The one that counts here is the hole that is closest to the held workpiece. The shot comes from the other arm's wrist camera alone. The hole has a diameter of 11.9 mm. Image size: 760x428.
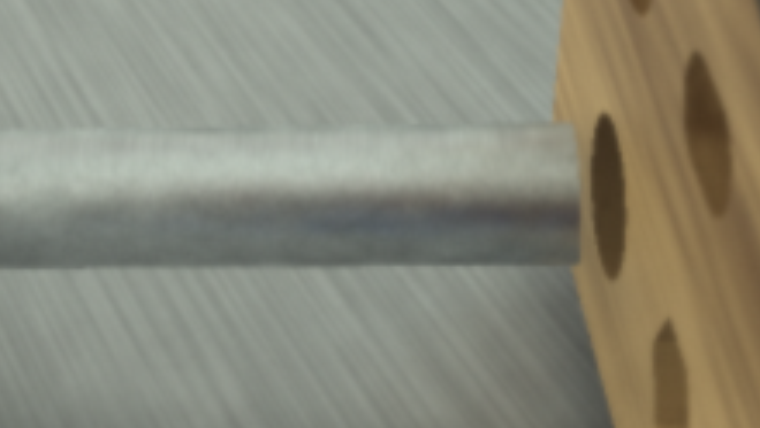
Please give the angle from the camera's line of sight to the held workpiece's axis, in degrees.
86°

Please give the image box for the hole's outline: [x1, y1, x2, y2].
[590, 112, 626, 281]

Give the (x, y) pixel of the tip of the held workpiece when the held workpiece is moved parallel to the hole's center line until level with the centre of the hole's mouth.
(607, 192)

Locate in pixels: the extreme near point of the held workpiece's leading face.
(580, 193)

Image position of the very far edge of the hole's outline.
(591, 196)

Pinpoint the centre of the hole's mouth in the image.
(607, 196)

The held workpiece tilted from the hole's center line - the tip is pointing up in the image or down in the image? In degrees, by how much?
0°

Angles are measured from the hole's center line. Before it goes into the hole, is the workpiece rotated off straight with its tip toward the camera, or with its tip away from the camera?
It's rotated with its tip toward the camera.

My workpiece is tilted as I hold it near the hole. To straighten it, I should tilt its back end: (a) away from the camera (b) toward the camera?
b

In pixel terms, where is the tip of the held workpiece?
(574, 193)

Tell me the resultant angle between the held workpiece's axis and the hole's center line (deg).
6°

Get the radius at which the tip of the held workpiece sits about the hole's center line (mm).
0.2 mm
